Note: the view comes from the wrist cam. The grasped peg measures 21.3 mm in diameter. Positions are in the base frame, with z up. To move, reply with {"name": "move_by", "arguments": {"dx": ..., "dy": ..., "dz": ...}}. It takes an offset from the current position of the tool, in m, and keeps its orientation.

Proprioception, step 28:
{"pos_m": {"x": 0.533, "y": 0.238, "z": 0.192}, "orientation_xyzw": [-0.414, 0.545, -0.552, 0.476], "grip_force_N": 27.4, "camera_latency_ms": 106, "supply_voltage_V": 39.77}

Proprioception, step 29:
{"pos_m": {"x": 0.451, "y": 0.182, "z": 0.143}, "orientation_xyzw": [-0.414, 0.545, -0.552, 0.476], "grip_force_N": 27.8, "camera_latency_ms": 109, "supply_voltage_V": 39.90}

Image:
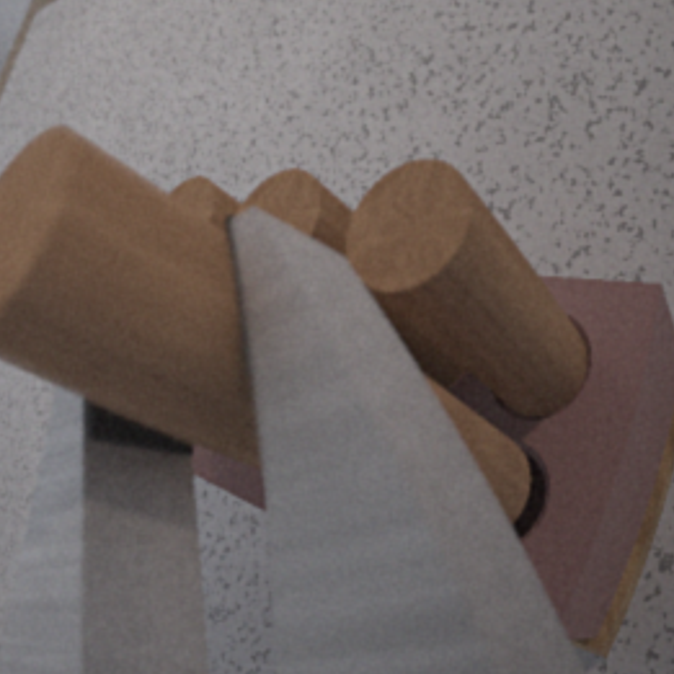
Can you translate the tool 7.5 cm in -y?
{"name": "move_by", "arguments": {"dx": 0.000, "dy": -0.075, "dz": 0.000}}
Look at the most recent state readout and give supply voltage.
39.90 V
